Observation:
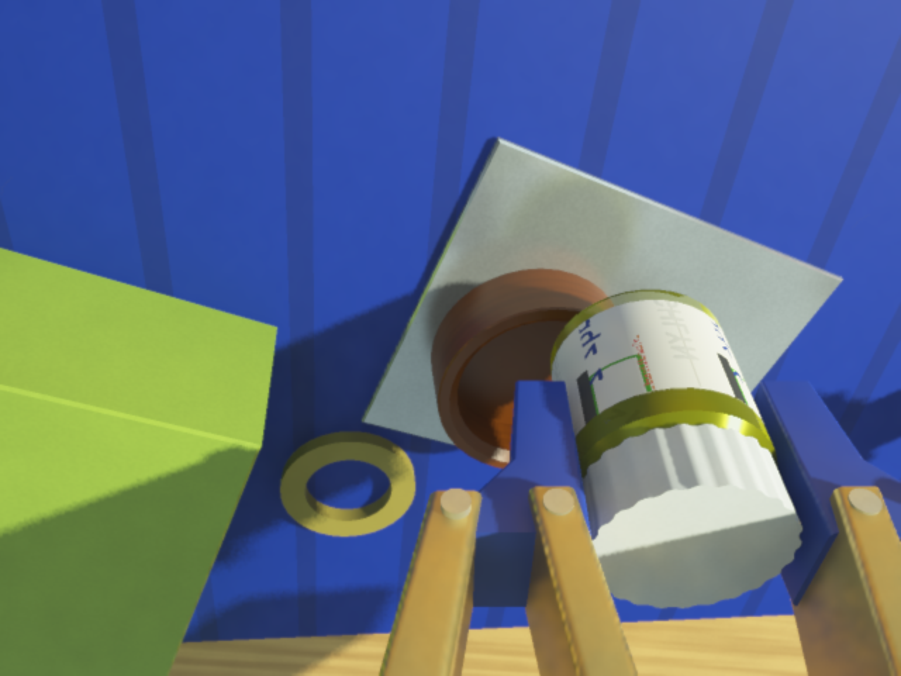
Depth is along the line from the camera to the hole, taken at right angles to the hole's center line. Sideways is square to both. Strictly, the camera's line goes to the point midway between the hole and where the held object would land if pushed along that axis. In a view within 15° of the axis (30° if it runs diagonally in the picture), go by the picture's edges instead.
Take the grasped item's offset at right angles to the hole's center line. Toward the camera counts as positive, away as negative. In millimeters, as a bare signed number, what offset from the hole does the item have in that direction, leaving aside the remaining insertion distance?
8.4
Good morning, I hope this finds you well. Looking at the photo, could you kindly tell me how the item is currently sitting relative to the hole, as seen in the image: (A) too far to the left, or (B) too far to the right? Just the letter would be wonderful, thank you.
B
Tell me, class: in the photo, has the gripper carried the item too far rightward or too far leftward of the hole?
It has carried it too far rightward.
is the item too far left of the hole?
no
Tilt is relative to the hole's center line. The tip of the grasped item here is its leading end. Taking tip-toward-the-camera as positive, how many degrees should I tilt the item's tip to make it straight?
-2 degrees
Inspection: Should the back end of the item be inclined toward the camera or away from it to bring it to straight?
The back end should be inclined 2° toward the camera.
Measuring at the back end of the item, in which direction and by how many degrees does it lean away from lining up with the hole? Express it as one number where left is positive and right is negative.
+8°
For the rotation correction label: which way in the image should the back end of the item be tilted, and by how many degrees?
Right, 8°
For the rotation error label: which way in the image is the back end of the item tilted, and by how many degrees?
Left, 8°
